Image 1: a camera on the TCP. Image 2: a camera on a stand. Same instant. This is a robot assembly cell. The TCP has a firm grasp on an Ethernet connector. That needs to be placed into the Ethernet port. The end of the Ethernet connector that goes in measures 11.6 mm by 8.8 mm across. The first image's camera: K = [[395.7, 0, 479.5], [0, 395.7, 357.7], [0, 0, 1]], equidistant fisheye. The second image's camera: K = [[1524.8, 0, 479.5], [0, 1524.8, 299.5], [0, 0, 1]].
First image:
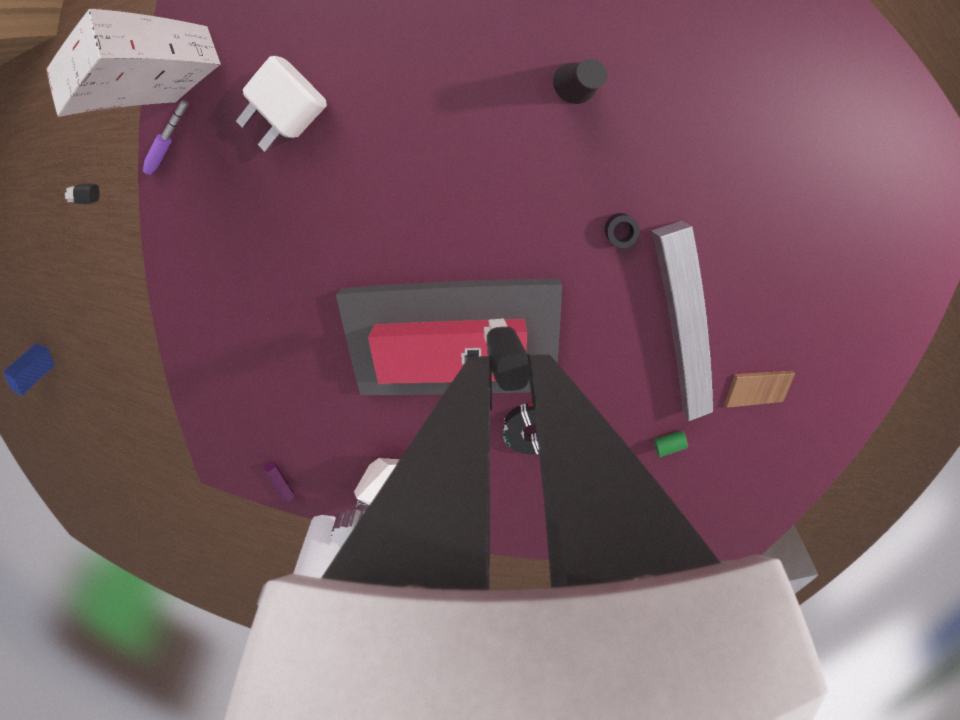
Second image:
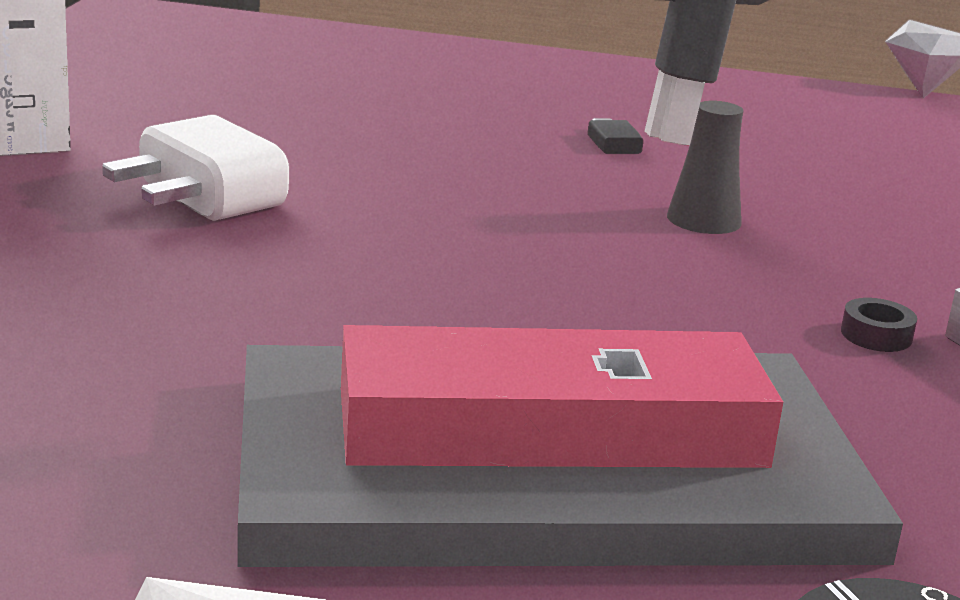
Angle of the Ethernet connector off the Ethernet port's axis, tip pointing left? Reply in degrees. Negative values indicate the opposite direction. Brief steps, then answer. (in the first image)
Tip at (496, 331)
30 mm back along its center line: (508, 359)
If it were straight, that would be at (497, 368)
The difference has a component of 10.1 px right
At about 2.63 px/mm, that's 10.1 / 2.63 = 3.8 mm
Its rear end leans asin(3.8 / 30) = 7° that way, so its tip points left
=> +7
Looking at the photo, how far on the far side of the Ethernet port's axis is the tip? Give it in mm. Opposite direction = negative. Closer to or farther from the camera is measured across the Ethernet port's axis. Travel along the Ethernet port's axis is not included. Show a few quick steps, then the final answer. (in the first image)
The first image: tip at (496, 331), Ethernet port at (473, 358)
The second image: tip at (669, 138), Ethernet port at (624, 363)
Let g be the gap along the axis, d the offset away from the first image's camera, and s the offset to the right in the first image
s ≈ 11.2 mm
In the first image it looks -12.9 mm out along the axis: 0.54 g + 0.84 d - 0.04 s = -12.9
In the second image it looks 52.9 mm out along the axis: 0.9 g - 0.44 d + 0.08 s = 52.9
Solving: g = 38.5 mm, d = -39.5 mm
=> -39.5
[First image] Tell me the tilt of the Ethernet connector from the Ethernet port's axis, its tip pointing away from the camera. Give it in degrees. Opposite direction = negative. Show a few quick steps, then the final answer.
Tip at (496, 331)
30 mm back along its center line: (508, 359)
If it were straight, that would be at (497, 368)
The difference has a component of 8.4 px toward the camera
At about 2.21 px/mm, that's 8.4 / 2.21 = 3.8 mm
Its rear end leans asin(3.8 / 30) = 7° that way, so its tip points away from the camera
=> +7
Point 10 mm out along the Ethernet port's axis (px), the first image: (472, 368)
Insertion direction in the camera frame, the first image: [0.02, -0.53, 0.84]
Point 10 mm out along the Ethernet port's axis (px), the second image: (630, 322)
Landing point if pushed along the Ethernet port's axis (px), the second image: (648, 290)
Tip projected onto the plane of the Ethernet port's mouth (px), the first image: (495, 296)
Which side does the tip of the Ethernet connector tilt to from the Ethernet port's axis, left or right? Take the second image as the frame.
Left
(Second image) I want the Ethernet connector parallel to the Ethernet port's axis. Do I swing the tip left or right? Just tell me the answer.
Right
